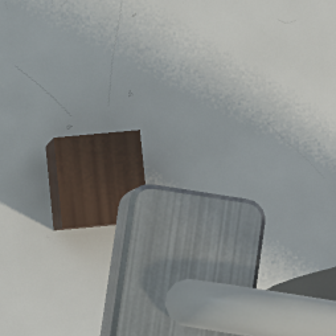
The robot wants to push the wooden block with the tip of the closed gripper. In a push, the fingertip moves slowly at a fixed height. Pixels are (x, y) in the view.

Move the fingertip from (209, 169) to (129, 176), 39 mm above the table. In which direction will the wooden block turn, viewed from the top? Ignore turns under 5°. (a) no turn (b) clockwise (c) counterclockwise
a
